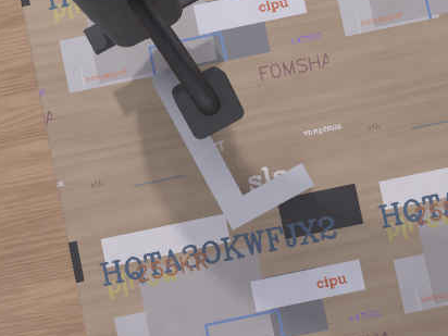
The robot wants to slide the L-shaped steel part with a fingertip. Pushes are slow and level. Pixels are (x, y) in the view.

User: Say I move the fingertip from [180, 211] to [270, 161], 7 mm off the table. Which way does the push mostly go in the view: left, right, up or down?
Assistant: right

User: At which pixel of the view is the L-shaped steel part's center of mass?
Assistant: [224, 160]

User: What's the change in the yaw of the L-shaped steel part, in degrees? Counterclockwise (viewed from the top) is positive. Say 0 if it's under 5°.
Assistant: 41
